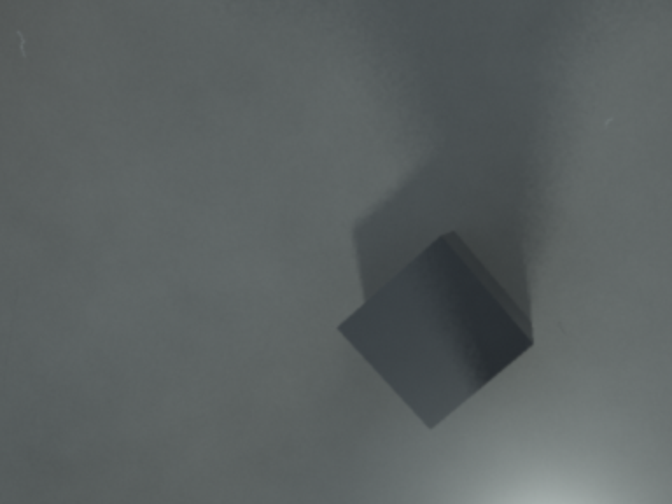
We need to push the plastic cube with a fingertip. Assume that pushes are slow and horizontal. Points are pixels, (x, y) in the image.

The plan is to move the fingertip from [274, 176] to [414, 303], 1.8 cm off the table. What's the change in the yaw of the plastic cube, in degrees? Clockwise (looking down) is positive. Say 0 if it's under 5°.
0
